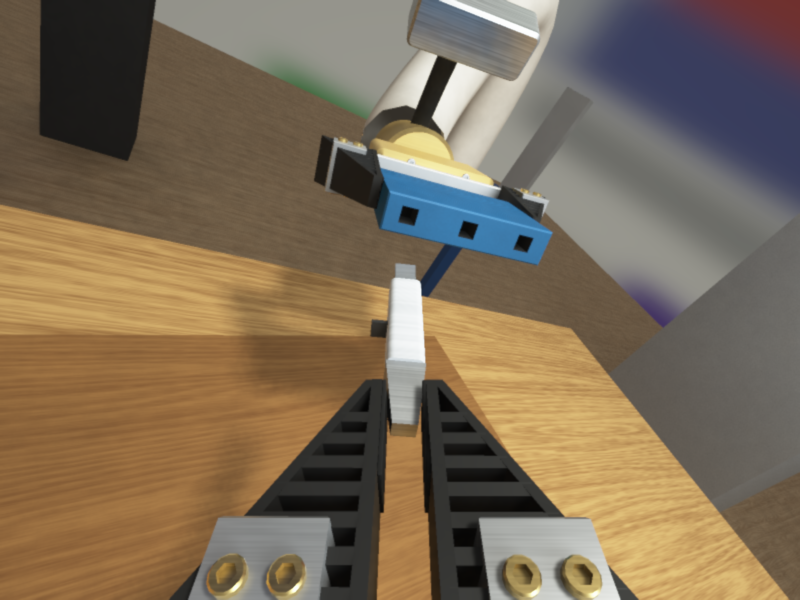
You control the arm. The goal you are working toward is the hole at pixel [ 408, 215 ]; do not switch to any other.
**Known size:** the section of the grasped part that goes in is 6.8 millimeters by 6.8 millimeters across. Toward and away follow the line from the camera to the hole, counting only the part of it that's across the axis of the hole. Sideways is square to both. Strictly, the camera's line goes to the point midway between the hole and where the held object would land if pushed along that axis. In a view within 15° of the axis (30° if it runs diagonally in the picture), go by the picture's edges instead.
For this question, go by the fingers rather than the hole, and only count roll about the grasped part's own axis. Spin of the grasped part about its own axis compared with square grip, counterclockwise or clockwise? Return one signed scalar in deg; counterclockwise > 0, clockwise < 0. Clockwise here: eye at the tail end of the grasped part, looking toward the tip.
-7

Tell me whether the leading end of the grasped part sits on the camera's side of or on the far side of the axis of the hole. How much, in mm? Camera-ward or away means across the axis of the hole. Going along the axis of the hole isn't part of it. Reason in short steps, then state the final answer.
Tip at [404, 272], hole at [408, 215]
Gap along the axis ≈ 32.6 mm
Pushed straight in, it lands at [393, 241]
Its miss has a component of 16.9 px away from the camera
Scale that way ≈ 2.31 px/mm
Offset = 16.9 / 2.31 = 7.3 mm
Answer: 7.3 mm to the far side

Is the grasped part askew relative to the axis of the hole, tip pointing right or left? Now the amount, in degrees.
10 degrees right

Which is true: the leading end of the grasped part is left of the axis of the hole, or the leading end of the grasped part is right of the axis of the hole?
left

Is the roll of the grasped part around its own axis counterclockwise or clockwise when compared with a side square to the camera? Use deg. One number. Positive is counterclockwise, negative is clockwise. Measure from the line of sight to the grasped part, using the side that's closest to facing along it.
-7

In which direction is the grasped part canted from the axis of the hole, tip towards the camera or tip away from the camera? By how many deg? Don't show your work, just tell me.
4 degrees towards

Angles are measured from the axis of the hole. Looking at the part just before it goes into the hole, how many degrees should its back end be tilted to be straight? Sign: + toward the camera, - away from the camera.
+4°

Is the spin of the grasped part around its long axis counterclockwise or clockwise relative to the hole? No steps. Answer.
counterclockwise

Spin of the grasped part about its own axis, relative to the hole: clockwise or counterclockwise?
counterclockwise
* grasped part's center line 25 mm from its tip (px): [404, 315]
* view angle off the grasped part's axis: 32 degrees
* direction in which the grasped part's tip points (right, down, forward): [0.00, -0.59, 0.81]
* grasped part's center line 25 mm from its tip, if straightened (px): [416, 306]
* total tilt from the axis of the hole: 11 degrees
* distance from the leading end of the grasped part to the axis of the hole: 12.3 mm
